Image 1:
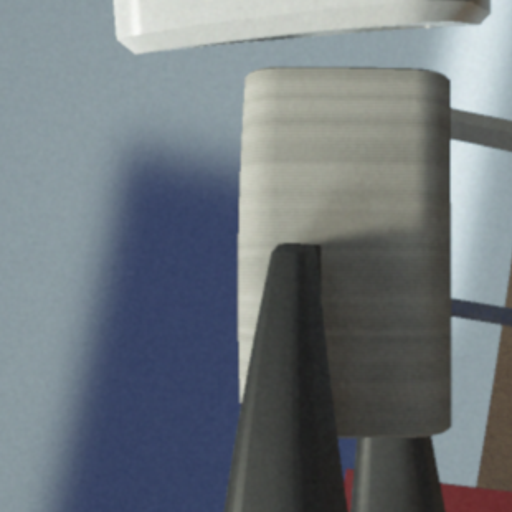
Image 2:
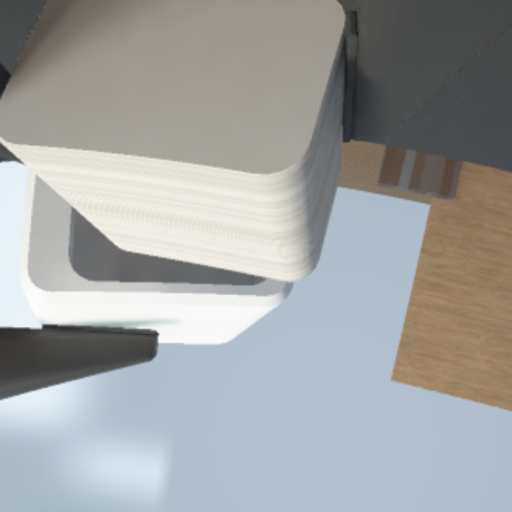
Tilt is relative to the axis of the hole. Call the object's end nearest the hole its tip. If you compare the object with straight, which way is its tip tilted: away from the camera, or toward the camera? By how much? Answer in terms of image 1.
Away from the camera, 20 degrees
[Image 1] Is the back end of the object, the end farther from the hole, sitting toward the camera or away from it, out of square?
Toward the camera
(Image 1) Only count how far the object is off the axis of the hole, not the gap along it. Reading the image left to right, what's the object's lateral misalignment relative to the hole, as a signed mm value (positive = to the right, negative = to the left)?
+2.3 mm
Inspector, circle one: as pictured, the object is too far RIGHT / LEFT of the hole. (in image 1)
Right
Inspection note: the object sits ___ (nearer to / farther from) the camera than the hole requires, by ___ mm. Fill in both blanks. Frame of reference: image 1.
Farther from, 9.0 mm
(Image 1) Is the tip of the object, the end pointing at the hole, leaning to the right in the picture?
Yes
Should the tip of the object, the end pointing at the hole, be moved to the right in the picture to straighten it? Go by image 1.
No
